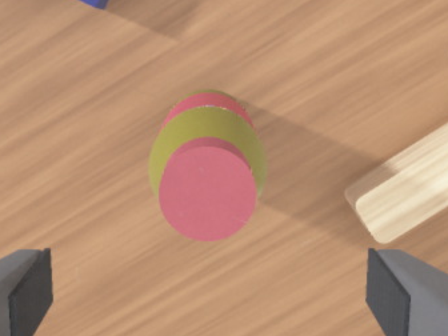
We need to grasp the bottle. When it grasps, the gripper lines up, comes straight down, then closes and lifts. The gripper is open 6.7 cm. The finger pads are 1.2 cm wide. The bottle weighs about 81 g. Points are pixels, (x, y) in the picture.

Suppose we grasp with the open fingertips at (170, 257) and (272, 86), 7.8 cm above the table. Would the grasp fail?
No
